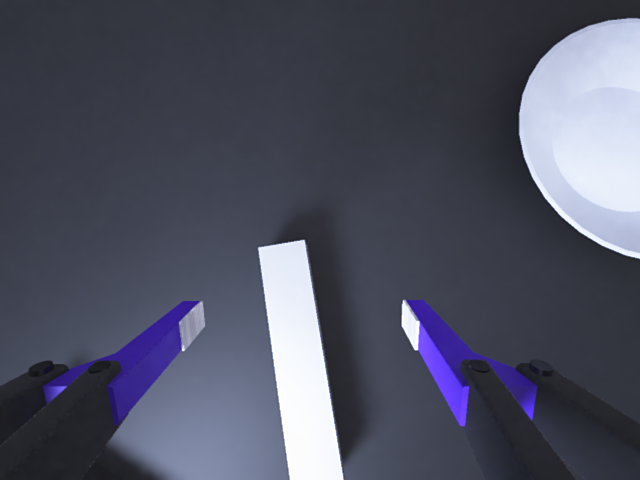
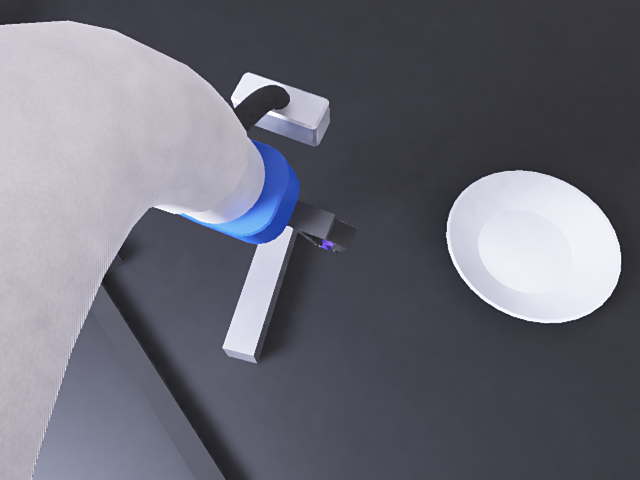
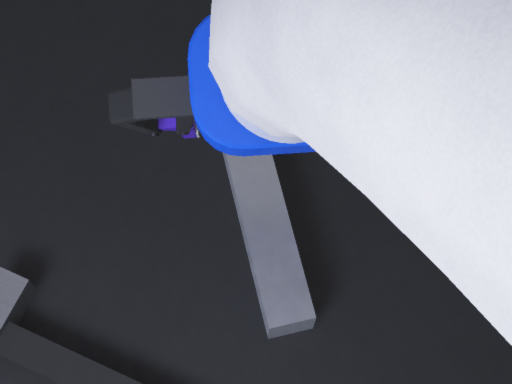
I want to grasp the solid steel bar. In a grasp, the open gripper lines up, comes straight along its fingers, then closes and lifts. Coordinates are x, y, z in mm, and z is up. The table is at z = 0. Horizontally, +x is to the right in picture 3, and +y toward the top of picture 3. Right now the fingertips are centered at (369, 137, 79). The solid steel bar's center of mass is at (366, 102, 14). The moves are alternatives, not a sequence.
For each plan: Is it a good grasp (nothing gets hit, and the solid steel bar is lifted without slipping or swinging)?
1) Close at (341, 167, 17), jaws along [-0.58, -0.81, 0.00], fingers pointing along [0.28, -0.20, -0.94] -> No.
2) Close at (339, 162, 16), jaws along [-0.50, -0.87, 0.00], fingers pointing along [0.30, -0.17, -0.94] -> No.
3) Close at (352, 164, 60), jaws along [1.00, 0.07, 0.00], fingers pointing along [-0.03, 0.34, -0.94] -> No.
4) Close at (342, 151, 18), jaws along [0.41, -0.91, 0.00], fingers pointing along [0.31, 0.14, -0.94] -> No.
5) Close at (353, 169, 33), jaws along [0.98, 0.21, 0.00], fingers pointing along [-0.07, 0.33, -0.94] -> No.
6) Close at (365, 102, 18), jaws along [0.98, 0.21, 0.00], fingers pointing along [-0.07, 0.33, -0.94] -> Yes.
